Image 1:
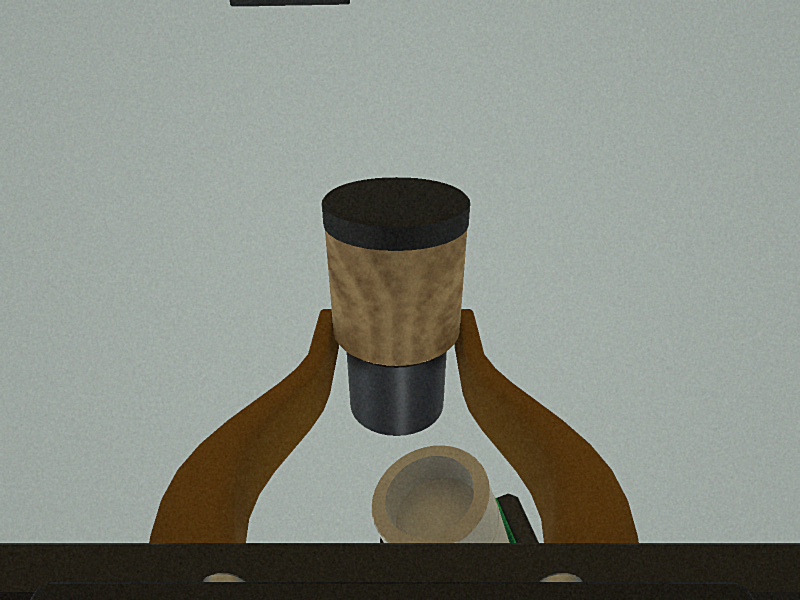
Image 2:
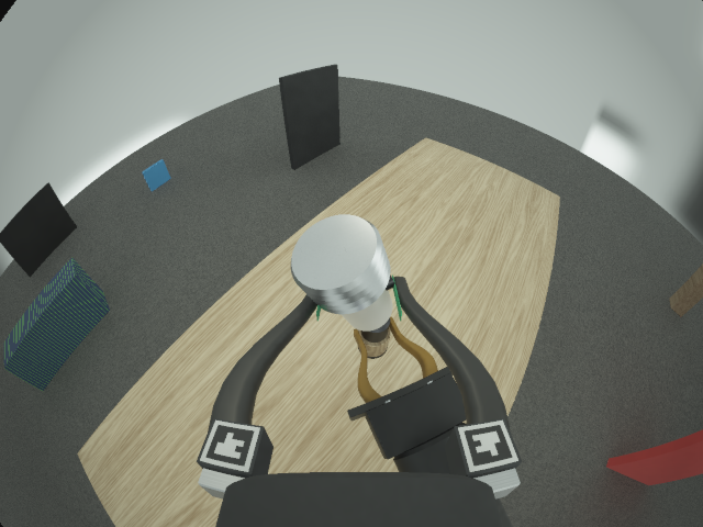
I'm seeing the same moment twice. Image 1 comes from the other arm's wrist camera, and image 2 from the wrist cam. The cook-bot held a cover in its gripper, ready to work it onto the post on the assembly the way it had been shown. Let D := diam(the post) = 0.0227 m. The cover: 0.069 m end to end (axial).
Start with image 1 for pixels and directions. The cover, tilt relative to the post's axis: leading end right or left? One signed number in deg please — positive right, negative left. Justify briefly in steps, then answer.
Leading end at [428, 493]
20 mm back along its center line: [447, 536]
If it were straight, that would be at [426, 538]
The difference has a component of 20.4 px right
At about 3.47 px/mm, that's 20.4 / 3.47 = 5.9 mm
Its tail end leans asin(5.9 / 20) = 17° that way, so its leading end points left
Answer: -17
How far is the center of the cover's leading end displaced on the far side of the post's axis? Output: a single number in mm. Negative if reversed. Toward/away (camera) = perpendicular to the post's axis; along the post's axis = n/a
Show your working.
Image 1: leading end at [428, 493], post at [396, 407]
Image 2: leading end at [368, 308], post at [375, 318]
Let g be the gap along the axis, d the offset away from image 1's camera, and s the offset to the right in image 1
s ≈ 8.6 mm
In image 1 it looks 22.5 mm out along the axis: 0.73 g - 0.68 d + 0.03 s = 22.5
In image 2 it looks 6.3 mm out along the axis: 0.48 g + 0.75 d - 0.46 s = 6.3
Solving: g = 27.1 mm, d = -3.6 mm
Answer: -3.6
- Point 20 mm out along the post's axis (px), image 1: [397, 463]
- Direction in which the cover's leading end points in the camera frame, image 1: [-0.29, -0.83, -0.48]
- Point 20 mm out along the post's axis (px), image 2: [377, 304]
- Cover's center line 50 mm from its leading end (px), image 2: [345, 269]
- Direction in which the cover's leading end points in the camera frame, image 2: [0.27, 0.50, 0.82]
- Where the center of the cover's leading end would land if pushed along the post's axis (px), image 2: [367, 326]
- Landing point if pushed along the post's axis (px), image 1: [432, 418]
